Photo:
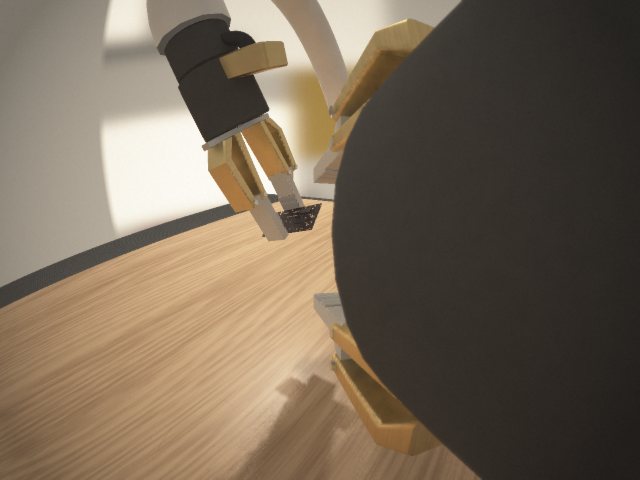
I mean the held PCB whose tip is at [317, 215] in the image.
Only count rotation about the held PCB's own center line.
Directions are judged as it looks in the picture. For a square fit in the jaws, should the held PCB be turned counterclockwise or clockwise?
clockwise
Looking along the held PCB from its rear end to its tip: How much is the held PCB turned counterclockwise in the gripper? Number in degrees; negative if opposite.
-13
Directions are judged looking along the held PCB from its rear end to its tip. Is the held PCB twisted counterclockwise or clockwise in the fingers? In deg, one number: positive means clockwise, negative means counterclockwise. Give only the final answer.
13
